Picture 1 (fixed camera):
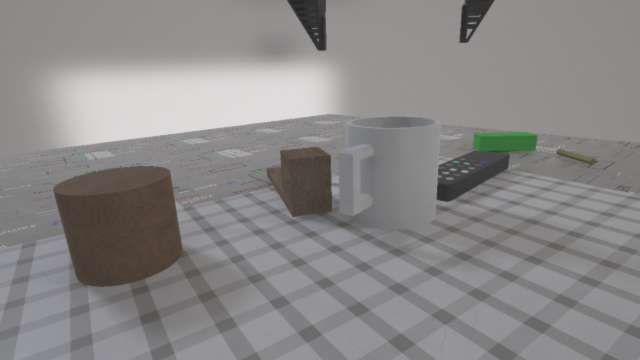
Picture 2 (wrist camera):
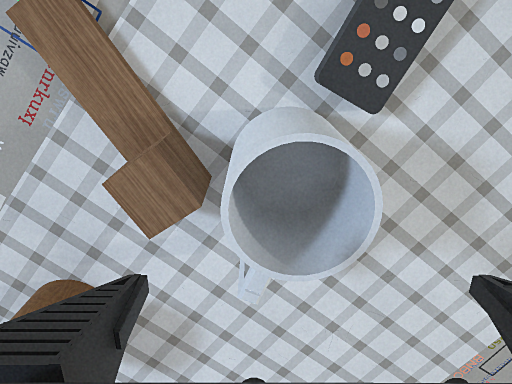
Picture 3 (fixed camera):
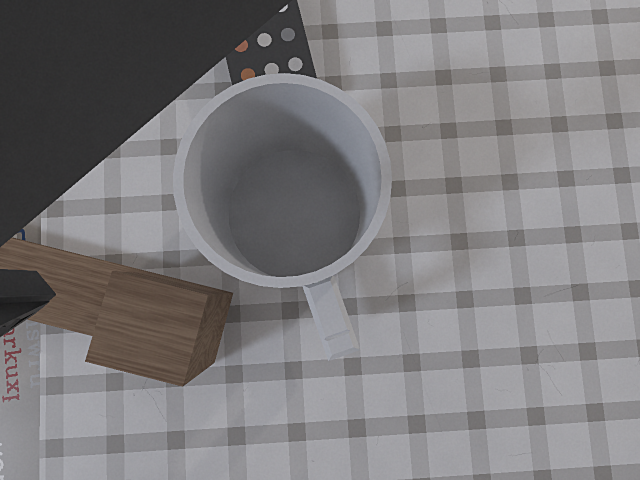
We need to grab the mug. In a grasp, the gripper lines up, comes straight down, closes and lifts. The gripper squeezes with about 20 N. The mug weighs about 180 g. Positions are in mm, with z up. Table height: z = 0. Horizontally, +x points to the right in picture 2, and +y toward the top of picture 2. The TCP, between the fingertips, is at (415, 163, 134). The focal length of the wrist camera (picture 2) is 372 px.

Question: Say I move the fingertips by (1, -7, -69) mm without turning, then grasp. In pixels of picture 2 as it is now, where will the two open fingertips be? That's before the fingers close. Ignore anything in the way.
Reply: (190, 211) and (393, 212)

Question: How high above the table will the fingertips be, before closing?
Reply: 64 mm

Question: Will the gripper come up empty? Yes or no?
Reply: No

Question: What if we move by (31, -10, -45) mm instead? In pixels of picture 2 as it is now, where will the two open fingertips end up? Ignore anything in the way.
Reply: (250, 242) and (481, 242)

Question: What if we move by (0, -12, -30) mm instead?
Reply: (171, 264) and (423, 264)

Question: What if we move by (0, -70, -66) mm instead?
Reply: (194, 321) and (378, 321)
